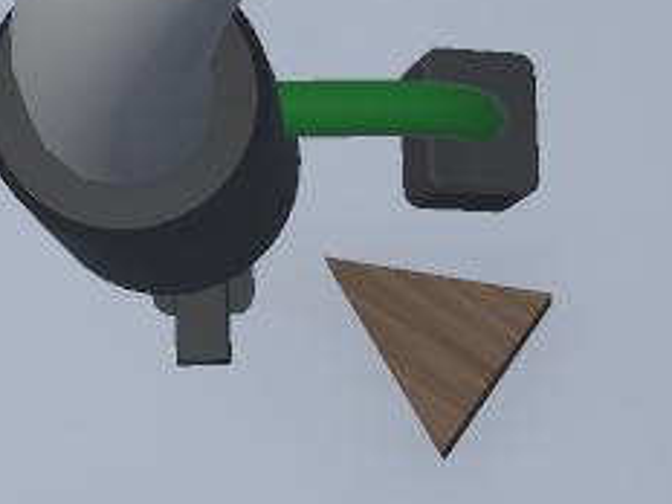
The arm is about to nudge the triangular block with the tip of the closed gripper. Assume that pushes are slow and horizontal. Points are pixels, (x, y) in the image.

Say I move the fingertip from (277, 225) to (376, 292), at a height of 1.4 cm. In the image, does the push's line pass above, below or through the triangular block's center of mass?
Through it

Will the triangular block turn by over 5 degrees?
No
